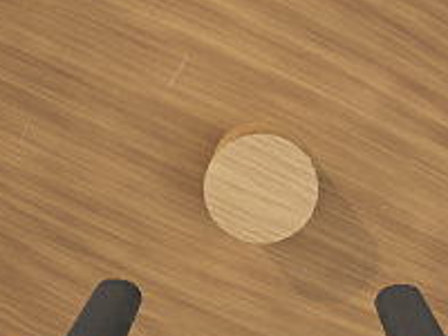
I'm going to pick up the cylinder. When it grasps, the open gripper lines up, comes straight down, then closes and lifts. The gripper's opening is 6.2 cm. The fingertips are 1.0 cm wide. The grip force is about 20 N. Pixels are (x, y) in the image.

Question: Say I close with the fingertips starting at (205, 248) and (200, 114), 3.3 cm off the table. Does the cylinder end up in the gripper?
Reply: No.
